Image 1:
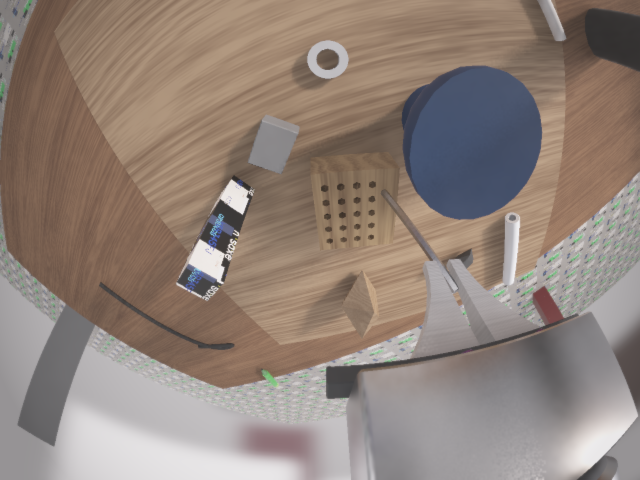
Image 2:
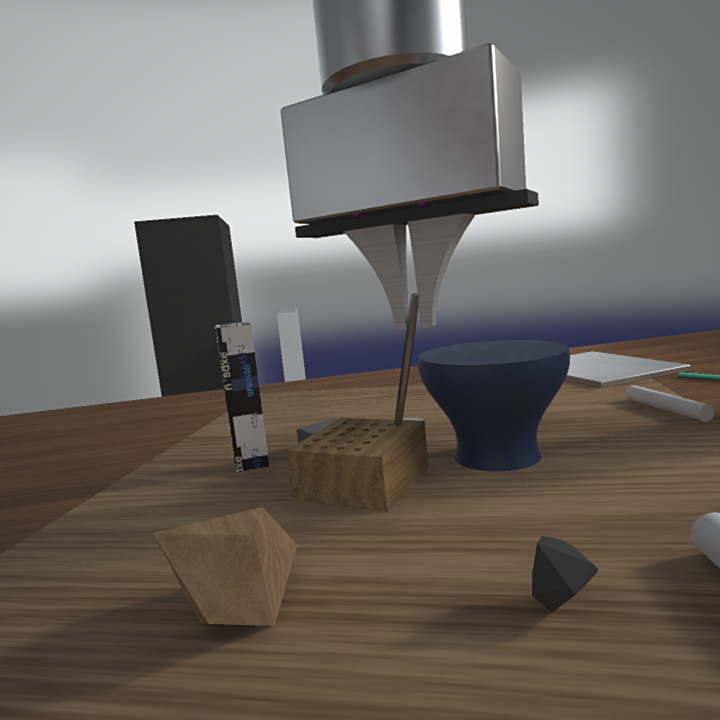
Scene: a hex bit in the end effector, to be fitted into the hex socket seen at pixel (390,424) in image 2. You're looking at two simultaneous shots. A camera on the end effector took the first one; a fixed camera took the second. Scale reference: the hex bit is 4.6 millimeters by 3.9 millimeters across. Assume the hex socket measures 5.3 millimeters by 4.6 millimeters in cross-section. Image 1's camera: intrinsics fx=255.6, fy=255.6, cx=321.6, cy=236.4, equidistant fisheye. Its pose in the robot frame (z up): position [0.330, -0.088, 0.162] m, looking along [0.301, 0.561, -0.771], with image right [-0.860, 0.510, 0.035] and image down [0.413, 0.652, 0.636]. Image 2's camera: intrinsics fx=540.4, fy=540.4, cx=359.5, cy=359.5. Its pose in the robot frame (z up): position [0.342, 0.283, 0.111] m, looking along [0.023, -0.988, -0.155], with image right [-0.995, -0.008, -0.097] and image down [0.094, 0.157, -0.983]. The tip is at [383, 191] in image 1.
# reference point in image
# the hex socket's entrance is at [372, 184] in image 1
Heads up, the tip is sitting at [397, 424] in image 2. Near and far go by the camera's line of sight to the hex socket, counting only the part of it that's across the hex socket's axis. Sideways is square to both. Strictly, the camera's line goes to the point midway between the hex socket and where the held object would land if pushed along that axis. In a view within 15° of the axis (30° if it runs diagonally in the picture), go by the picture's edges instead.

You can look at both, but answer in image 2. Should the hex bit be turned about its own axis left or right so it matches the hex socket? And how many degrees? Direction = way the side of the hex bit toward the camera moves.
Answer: Can't tell exactly from this view: somewhere between 17 deg left and 20 deg right. A closer look or another angle would help.
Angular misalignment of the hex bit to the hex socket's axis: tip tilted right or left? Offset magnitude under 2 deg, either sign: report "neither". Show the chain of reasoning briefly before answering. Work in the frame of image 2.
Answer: Tip at [397, 424]
50 mm back along its center line: [409, 340]
If it were straight, that would be at [389, 333]
The difference has a component of 18.3 px right
At about 1.95 px/mm, that's 18.3 / 1.95 = 9.4 mm
Its rear end leans asin(9.4 / 50) = 11° that way, so its tip points left
Answer: Left
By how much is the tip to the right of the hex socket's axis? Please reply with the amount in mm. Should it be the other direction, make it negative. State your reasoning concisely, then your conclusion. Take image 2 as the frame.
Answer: Tip at [397, 424], hex socket at [390, 424]
Gap along the axis ≈ 1.7 mm
Pushed straight in, it lands at [398, 427]
Its miss has a component of 7.7 px right
Scale that way ≈ 1.82 px/mm
Offset = 7.7 / 1.82 = 4.2 mm
Answer: +4.2
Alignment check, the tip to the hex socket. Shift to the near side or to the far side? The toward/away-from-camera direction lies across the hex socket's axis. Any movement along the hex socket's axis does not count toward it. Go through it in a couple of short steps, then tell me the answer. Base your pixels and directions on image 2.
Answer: Image 2: tip at [397, 424], hex socket at [390, 424]
Image 1: tip at [383, 191], hex socket at [372, 184]
Let g be the gap along the axis, d the offset away from image 2's camera, and s the offset to the right in image 2
s ≈ 4.2 mm
In image 2 it looks -0.3 mm out along the axis: 0.96 g + 0.28 d = -0.3
In image 1 it looks 6.5 mm out along the axis: 0.51 g - 0.86 d - 0.04 s = 6.5
Solving: g = 1.7 mm, d = -6.8 mm
Answer: Far side
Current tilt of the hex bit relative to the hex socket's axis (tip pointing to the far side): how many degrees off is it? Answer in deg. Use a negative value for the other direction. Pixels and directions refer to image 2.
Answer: +17
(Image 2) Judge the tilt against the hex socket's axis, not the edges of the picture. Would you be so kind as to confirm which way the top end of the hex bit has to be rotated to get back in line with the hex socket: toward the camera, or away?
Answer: Away
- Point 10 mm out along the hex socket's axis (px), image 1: [375, 192]
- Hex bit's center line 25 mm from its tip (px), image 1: [404, 219]
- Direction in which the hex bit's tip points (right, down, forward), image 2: [-0.09, 0.90, 0.44]
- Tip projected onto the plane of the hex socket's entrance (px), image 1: [382, 190]
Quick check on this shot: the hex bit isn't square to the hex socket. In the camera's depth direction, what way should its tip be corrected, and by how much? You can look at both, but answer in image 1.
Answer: Away from the camera, 17°
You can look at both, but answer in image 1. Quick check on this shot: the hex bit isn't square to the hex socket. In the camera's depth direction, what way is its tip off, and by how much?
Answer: Toward the camera, 17°
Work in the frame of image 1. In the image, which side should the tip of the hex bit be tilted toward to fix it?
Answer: Right
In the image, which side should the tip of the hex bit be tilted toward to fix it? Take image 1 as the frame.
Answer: Right
